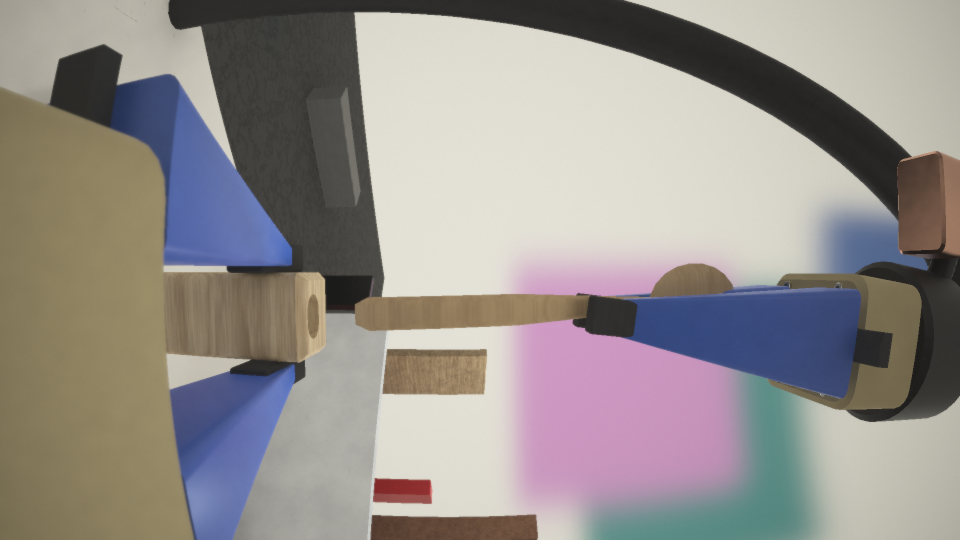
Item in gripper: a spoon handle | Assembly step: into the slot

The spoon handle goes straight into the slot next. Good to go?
No. Swing the spoon handle's rear end 12.5° toward the camera, pivoting on its leading end. Shift the spoon handle 1.9 mm toward the camera. Then guide it straight in.
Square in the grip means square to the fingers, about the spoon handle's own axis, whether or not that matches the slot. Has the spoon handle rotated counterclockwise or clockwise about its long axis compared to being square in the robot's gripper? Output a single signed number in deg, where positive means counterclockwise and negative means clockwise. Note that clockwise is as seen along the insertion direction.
+0.1
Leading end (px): (355, 314)
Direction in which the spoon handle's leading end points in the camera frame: [-0.97, 0.01, -0.24]
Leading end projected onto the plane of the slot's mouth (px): (315, 313)
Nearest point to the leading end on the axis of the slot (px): (353, 317)
